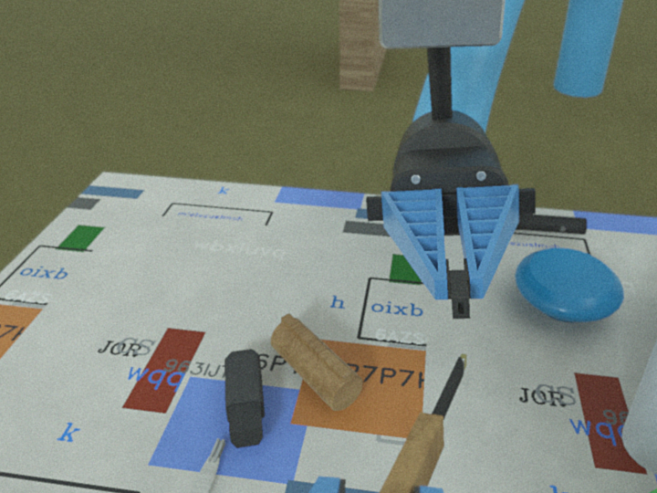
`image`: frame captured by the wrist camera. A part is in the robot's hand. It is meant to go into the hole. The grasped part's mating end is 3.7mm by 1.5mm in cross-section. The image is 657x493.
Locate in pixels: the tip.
x=464, y=358
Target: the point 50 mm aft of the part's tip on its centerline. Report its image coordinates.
x=410, y=477
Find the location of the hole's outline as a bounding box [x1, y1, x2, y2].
[457, 302, 464, 314]
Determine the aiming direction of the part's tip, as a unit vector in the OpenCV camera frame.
[0.39, -0.29, 0.87]
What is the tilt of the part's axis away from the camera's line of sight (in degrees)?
34°
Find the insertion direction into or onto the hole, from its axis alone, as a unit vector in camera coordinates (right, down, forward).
[0.12, -0.27, 0.95]
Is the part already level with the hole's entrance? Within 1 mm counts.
No
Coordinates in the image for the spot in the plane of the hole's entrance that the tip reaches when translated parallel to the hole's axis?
x=460, y=319
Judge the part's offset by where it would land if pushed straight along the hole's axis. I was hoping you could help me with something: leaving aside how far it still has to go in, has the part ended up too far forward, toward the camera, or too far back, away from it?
back
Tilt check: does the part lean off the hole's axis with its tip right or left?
Right
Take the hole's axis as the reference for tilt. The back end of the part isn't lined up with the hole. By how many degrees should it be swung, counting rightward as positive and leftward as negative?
+16°
